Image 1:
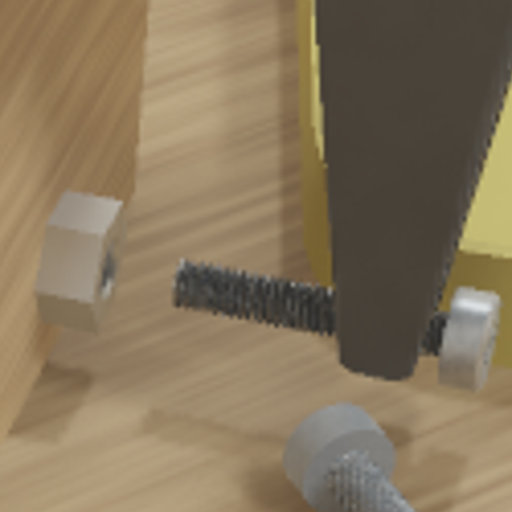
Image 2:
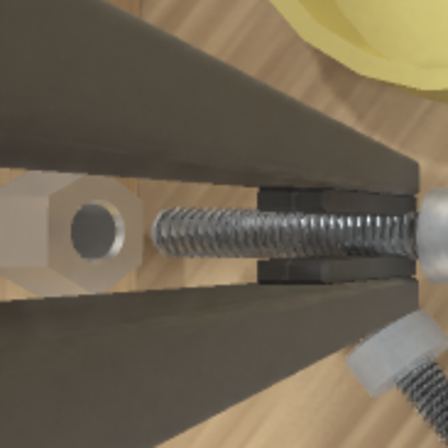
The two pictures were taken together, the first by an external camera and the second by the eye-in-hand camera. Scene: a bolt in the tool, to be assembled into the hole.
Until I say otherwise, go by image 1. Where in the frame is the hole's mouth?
[110, 267]
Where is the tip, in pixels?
[177, 282]
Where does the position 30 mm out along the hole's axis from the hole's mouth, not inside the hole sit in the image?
[365, 318]
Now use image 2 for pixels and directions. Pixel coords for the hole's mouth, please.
[98, 231]
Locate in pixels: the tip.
[168, 232]
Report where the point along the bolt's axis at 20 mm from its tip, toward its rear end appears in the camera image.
[339, 234]
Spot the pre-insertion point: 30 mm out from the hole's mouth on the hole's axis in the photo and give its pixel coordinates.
[355, 235]
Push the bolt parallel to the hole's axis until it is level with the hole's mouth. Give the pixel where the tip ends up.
[99, 231]
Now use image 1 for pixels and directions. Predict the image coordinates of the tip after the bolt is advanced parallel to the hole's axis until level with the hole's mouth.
[110, 268]
